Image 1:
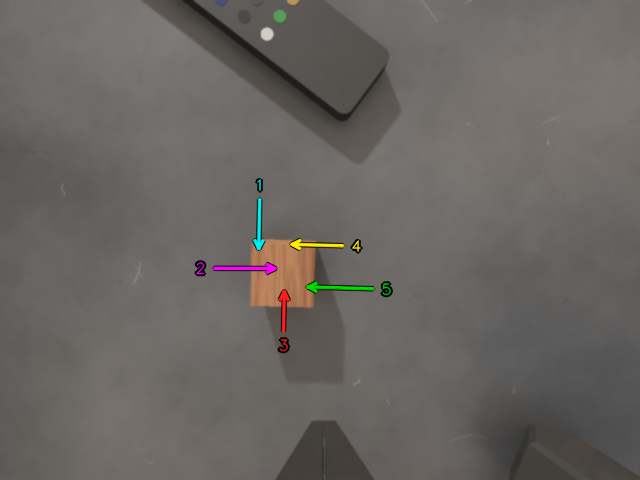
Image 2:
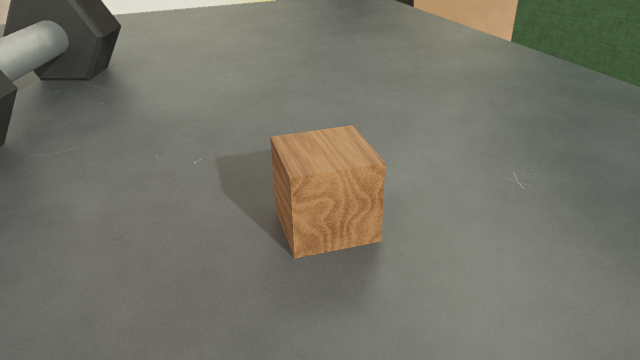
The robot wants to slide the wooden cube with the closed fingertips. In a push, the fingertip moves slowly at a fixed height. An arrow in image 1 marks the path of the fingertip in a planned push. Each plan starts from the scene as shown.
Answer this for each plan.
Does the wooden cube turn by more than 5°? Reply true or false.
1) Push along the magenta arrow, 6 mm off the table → false
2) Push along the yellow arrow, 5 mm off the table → true
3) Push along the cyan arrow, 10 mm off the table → true
